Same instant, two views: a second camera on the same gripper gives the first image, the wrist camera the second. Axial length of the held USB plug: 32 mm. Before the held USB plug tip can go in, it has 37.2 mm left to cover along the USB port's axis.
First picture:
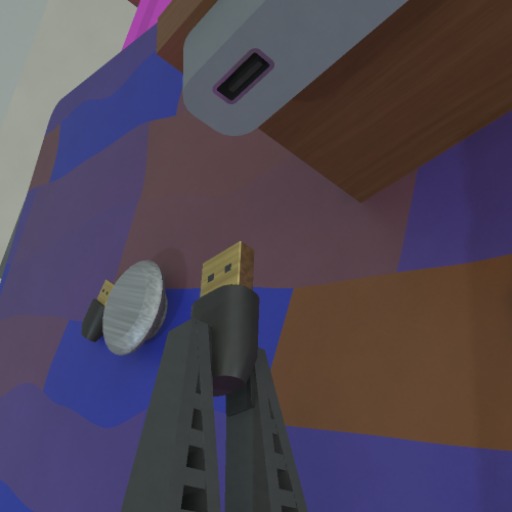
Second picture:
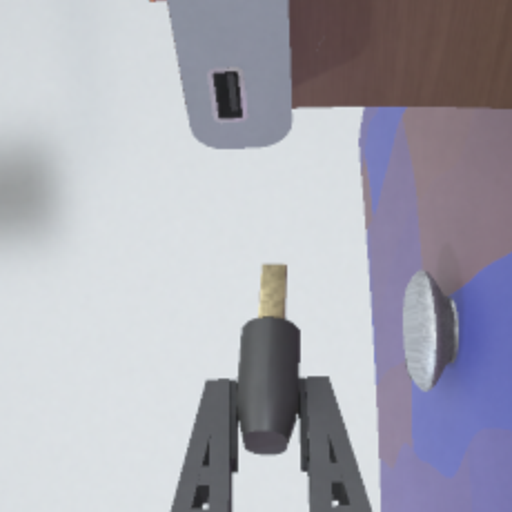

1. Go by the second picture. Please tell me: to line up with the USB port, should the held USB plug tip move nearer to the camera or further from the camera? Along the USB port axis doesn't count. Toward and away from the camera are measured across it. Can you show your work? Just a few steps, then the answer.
The second picture: leading end at (274, 281), USB port at (228, 95)
The first picture: leading end at (228, 256), USB port at (242, 77)
Let g be the gap along the axis, d the offset away from the second picture's camera, and s the offset to the right in the second picture
s ≈ 8.3 mm
In the second picture it looks 33.8 mm out along the axis: 0.63 g + 0.78 d - 0.04 s = 33.8
In the first picture it looks -5.1 mm across the axis (right is positive): -0.76 d + 0.65 s = -5.1
Solving: g = 37.1 mm, d = 13.8 mm
Answer: Nearer
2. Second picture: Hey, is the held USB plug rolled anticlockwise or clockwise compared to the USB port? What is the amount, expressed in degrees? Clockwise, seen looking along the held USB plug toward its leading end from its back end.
Clockwise, 2°
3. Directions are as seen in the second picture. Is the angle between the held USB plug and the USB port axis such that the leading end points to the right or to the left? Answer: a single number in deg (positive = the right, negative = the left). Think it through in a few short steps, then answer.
Leading end at (274, 281)
30 mm back along its center line: (265, 433)
If it were straight, that would be at (279, 431)
The difference has a component of 13.8 px to the left
At about 6.11 px/mm, that's 13.8 / 6.11 = 2.3 mm
Its back end leans asin(2.3 / 30) = 4° that way, so its leading end points to the right
Answer: +4
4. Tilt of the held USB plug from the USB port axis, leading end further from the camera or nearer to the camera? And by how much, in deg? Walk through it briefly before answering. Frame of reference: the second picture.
If it were straight, the held USB plug would be seen about 54° from end-on
It's seen about 56° from end-on
Its back end leans 56 - 54 = 2° further from the camera, so its leading end points nearer to the camera
Answer: Nearer, 2°
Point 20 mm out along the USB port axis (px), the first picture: (245, 144)
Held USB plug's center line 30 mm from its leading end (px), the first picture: (220, 378)
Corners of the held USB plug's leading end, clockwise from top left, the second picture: (261, 262), (287, 263), (286, 300), (263, 299)
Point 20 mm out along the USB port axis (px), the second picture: (227, 163)
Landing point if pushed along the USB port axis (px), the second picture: (269, 143)
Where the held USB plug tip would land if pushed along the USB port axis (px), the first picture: (224, 132)
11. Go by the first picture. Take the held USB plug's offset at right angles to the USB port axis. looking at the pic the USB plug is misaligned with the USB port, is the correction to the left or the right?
to the right
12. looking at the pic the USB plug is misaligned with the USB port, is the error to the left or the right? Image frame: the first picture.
to the left
